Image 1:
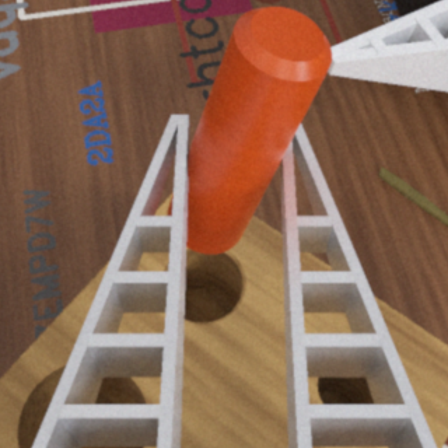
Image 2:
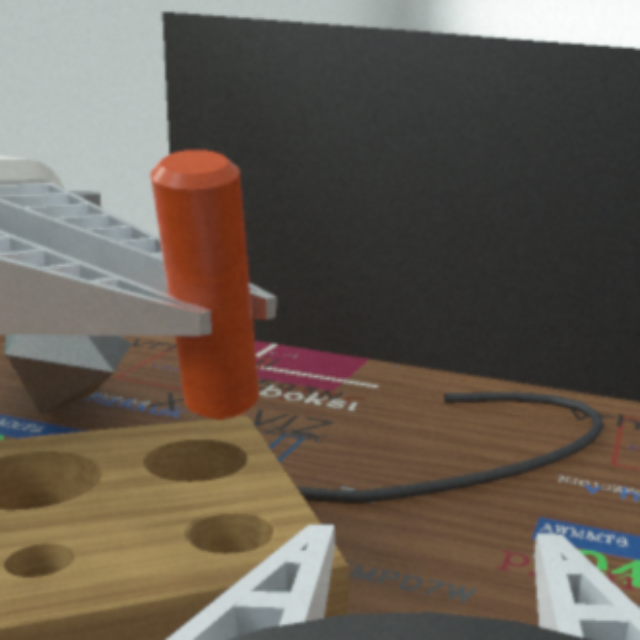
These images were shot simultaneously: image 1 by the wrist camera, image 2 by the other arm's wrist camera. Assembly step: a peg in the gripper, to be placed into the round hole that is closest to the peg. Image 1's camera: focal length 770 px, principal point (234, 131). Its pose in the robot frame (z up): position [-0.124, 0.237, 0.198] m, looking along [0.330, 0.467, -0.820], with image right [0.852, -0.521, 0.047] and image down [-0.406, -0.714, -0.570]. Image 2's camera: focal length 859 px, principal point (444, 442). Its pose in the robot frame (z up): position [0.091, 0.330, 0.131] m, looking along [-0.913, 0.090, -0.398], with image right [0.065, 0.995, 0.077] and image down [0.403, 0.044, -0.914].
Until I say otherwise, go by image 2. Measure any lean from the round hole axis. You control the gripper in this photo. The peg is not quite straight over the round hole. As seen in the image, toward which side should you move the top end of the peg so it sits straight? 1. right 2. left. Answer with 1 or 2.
1
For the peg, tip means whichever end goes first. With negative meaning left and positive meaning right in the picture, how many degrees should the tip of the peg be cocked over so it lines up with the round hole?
-4°
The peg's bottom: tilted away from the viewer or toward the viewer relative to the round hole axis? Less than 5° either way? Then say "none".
away
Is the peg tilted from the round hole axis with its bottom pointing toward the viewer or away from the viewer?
away
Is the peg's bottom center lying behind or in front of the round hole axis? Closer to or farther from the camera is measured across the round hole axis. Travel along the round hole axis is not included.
behind
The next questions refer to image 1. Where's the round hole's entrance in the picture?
(202, 282)
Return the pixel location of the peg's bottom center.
(203, 225)
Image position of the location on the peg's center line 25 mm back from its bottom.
(237, 148)
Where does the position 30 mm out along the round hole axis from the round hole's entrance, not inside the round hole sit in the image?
(203, 221)
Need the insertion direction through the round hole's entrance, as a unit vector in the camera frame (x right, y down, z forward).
[-0.05, 0.57, 0.82]
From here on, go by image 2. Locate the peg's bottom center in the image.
(223, 404)
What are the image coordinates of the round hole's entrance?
(230, 530)
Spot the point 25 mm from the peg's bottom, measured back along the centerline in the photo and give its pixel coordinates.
(210, 301)
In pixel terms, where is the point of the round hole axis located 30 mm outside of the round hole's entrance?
(227, 409)
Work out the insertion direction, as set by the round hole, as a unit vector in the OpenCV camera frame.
[-0.08, 0.91, 0.40]
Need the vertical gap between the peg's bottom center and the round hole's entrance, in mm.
31
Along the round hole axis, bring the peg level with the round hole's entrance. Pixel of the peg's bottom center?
(226, 528)
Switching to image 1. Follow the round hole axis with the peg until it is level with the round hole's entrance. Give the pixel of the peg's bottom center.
(201, 287)
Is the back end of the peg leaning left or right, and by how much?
Right, 13°
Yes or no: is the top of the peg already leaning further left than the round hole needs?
no
